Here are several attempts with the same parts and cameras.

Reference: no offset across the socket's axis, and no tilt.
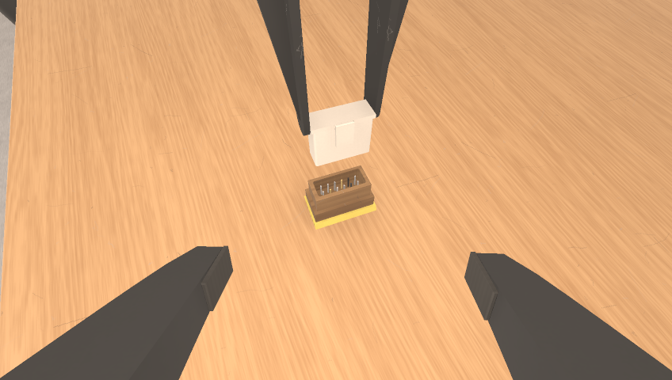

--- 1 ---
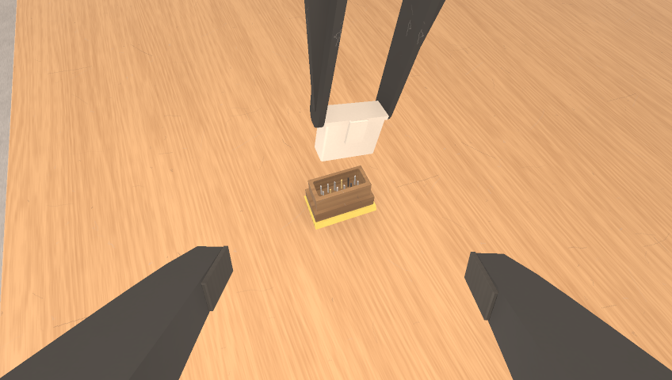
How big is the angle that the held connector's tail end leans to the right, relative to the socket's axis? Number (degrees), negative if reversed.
9
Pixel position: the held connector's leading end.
[344, 150]
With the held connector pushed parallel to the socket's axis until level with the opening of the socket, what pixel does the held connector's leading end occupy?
[343, 181]
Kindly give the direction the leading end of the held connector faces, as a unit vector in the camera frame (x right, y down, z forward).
[-0.16, 0.62, 0.77]

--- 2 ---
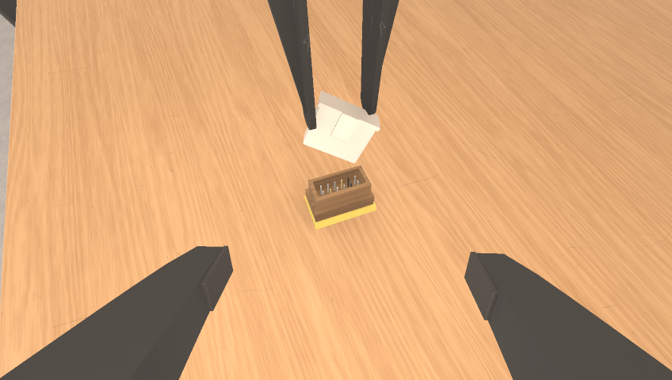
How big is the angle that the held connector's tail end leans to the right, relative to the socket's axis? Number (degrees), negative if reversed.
25
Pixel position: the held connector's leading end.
[330, 148]
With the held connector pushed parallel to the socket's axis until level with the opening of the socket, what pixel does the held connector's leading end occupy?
[331, 179]
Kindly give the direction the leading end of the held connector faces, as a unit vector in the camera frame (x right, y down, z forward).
[-0.41, 0.66, 0.63]

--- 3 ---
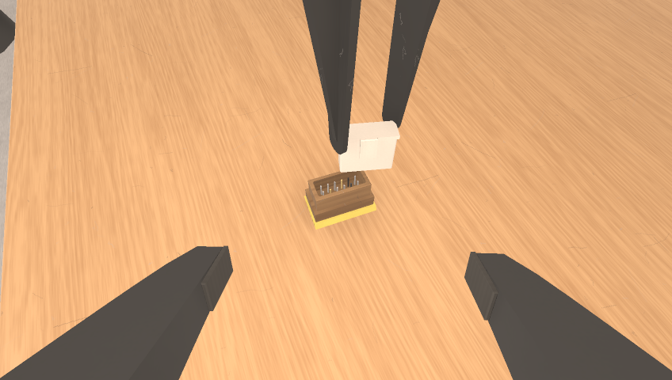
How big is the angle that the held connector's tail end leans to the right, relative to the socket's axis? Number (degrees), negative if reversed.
-1
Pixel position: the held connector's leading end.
[364, 163]
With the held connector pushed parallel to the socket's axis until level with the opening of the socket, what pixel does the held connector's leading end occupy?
[363, 175]
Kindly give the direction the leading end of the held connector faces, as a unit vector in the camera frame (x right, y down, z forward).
[0.02, 0.61, 0.79]

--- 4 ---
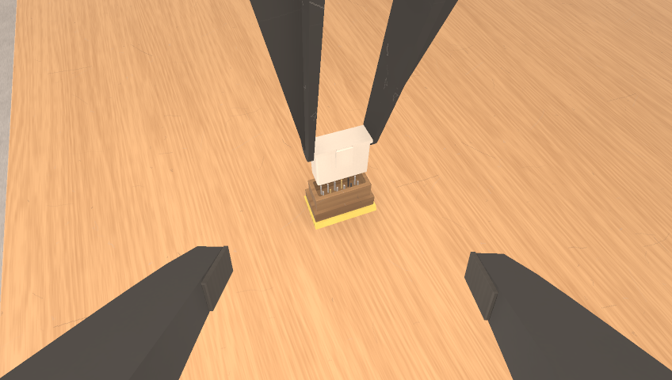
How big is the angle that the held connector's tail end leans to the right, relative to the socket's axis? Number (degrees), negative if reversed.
0
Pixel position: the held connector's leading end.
[339, 171]
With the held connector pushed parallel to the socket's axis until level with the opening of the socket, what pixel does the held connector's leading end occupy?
[339, 182]
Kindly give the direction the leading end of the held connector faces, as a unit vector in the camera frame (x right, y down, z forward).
[0.01, 0.60, 0.80]
